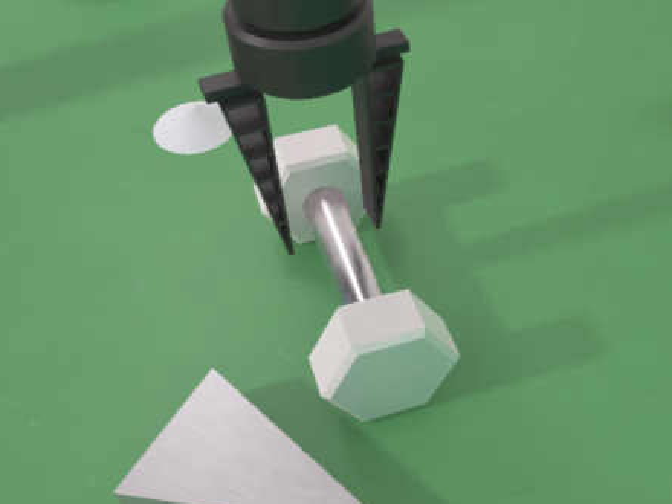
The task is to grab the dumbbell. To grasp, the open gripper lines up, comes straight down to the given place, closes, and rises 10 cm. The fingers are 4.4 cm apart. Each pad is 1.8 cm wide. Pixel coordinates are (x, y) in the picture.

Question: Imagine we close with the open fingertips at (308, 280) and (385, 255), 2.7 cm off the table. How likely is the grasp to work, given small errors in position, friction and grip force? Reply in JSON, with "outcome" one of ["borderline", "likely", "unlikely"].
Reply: {"outcome": "likely"}
